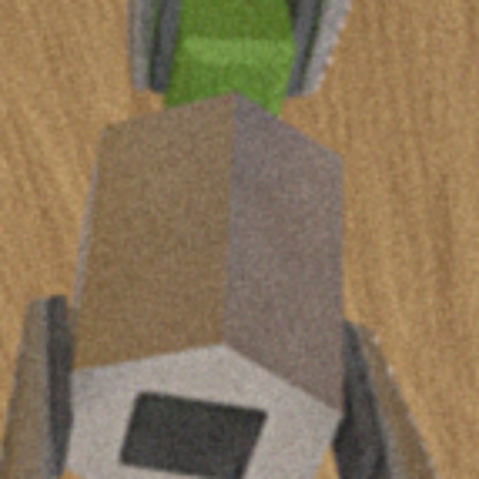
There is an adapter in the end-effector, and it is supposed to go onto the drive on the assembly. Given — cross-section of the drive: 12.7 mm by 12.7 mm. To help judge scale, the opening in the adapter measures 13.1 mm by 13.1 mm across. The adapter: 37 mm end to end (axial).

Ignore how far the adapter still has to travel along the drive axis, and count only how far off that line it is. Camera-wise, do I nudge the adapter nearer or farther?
nearer
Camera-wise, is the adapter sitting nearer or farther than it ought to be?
farther
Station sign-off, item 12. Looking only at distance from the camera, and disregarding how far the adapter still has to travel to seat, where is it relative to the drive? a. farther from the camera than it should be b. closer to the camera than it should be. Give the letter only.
a
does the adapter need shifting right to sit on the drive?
yes
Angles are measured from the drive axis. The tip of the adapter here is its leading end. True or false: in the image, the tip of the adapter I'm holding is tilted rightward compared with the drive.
True
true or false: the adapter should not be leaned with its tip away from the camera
false
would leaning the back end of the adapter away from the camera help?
no
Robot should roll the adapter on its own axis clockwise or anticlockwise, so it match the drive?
anticlockwise
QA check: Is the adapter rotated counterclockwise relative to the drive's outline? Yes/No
No
